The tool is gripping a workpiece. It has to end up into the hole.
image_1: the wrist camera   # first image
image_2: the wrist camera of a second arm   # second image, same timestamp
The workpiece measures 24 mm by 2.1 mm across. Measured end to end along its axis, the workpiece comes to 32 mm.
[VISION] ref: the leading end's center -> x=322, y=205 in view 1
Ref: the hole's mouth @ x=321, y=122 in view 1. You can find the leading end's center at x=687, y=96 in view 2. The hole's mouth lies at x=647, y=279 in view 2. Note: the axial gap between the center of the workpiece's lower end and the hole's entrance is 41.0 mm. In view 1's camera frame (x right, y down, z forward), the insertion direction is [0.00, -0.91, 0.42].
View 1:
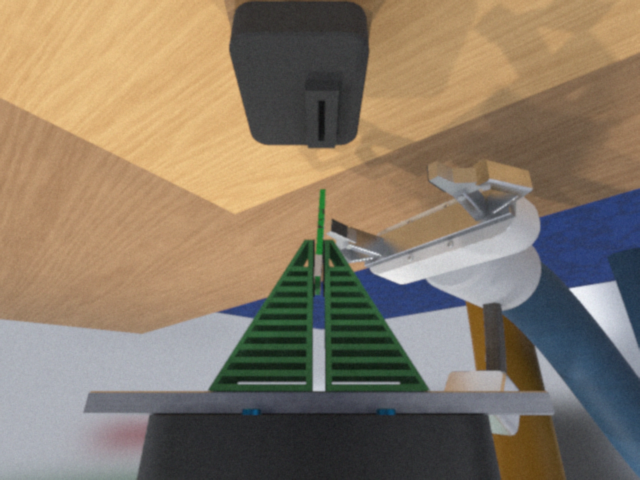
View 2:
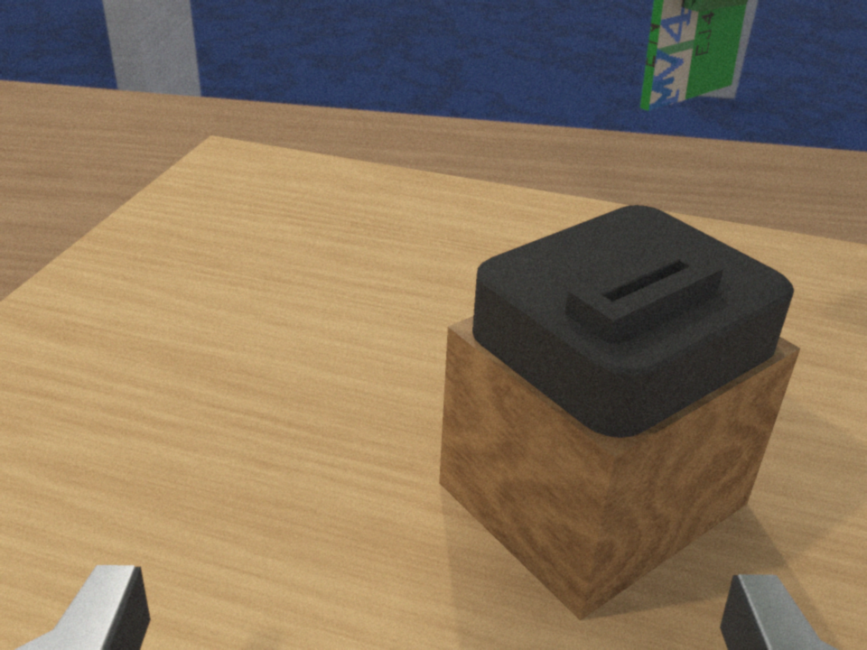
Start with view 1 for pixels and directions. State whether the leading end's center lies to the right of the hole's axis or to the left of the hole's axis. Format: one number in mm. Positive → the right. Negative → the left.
0
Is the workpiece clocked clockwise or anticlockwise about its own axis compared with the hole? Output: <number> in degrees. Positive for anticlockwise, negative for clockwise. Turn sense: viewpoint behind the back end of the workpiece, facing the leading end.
0
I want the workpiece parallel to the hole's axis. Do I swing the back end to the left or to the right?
right
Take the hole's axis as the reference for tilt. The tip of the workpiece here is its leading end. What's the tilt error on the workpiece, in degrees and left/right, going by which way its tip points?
3° right
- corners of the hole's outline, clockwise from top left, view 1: x=318, y=101, x=325, y=101, x=324, y=141, x=318, y=141
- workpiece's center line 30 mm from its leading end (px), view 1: x=317, y=280
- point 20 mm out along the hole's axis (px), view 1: x=321, y=160
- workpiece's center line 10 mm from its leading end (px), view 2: x=695, y=43
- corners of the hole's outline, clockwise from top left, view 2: x=602, y=294, x=680, y=259, x=690, y=265, x=612, y=300
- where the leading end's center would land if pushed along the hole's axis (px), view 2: x=649, y=279
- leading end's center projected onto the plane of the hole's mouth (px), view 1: x=322, y=122
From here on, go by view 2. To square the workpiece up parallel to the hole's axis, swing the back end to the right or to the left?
right
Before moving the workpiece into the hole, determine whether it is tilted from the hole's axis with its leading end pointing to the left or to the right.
right
